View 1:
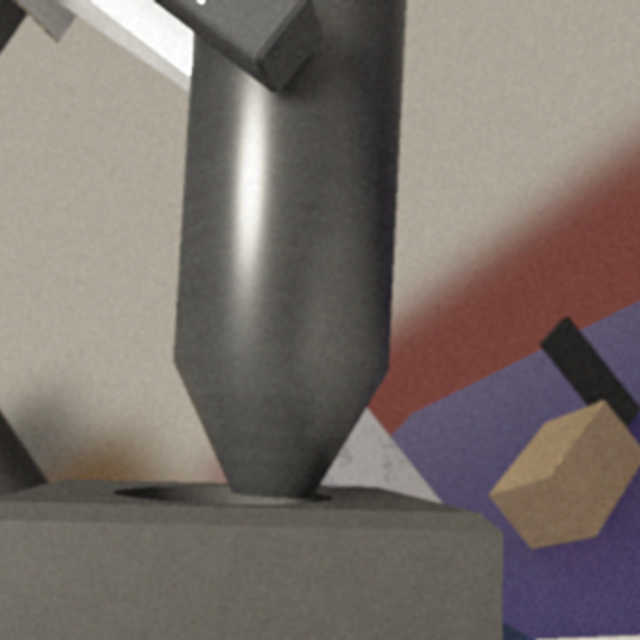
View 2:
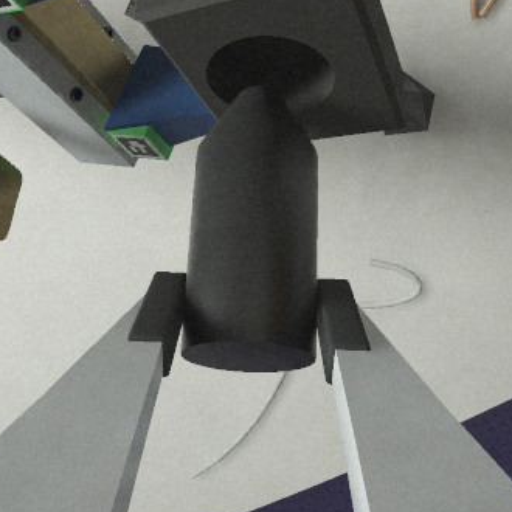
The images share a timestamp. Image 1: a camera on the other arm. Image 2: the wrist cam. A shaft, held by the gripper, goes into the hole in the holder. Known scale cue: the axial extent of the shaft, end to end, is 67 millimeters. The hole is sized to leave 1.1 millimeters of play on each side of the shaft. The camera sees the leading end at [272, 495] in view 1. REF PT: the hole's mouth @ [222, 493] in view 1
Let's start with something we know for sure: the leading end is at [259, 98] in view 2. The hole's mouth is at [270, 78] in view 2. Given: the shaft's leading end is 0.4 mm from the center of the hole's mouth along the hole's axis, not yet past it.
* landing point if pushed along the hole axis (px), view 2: [259, 97]

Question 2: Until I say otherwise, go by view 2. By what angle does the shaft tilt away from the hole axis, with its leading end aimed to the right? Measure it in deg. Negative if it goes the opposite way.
-2

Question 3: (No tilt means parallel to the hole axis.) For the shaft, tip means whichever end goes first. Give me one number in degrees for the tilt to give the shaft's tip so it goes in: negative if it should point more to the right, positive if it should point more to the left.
-2°
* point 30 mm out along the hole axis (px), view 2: [262, 183]
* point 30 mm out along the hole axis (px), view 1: [227, 286]
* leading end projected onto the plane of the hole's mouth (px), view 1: [271, 497]
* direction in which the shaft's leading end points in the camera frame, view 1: [-0.06, 1.00, -0.04]

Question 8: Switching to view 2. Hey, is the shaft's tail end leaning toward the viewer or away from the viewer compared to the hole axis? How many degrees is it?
2° away

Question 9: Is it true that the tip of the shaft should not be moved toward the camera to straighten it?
Yes
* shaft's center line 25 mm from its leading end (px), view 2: [256, 184]

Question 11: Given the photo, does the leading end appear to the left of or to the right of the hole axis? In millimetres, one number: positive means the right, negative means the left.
-2

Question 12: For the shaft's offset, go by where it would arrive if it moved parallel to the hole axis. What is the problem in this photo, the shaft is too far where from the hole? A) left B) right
A

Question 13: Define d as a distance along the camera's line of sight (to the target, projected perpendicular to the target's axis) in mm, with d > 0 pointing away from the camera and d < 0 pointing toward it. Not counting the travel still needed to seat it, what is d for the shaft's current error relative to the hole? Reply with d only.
8

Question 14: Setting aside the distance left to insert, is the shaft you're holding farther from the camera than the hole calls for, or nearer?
Farther
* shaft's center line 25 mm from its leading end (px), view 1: [281, 313]
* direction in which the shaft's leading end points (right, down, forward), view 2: [0.04, -0.96, 0.27]
